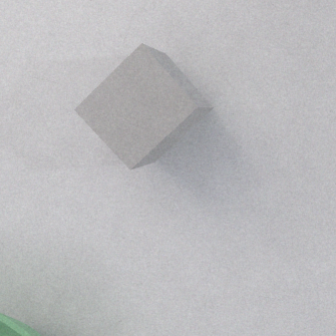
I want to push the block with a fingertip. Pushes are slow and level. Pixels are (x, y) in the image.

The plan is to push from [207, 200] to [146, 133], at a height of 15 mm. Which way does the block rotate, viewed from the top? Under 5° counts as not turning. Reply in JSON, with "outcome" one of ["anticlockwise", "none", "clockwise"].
{"outcome": "clockwise"}
